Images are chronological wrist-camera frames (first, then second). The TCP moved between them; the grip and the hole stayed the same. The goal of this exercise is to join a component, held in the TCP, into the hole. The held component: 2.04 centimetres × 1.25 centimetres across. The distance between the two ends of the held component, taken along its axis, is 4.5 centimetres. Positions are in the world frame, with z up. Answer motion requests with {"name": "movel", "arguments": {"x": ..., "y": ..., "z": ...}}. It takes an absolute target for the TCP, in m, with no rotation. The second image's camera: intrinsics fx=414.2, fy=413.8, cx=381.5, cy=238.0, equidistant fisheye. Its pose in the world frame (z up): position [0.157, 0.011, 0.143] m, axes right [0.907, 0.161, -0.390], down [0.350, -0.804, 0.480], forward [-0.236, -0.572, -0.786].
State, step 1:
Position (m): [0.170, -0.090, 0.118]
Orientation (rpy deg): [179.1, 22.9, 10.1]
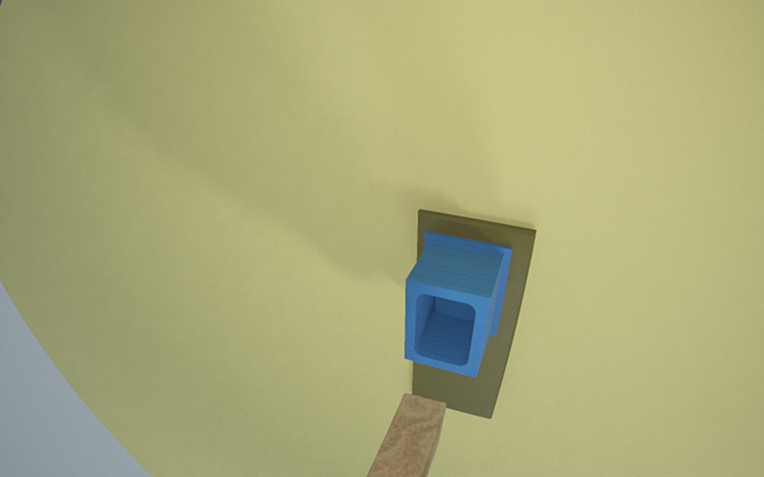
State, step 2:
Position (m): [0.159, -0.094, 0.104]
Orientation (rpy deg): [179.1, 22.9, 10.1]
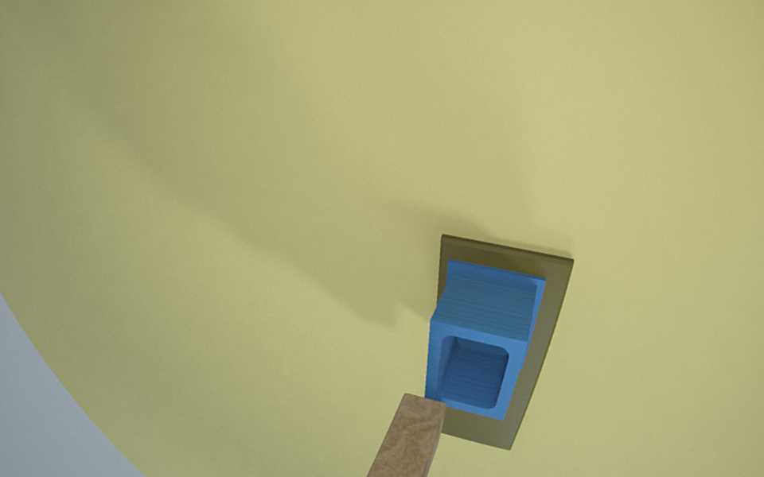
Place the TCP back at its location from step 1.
{"name": "movel", "arguments": {"x": 0.170, "y": -0.090, "z": 0.118}}

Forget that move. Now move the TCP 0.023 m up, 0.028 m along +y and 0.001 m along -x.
{"name": "movel", "arguments": {"x": 0.158, "y": -0.066, "z": 0.127}}
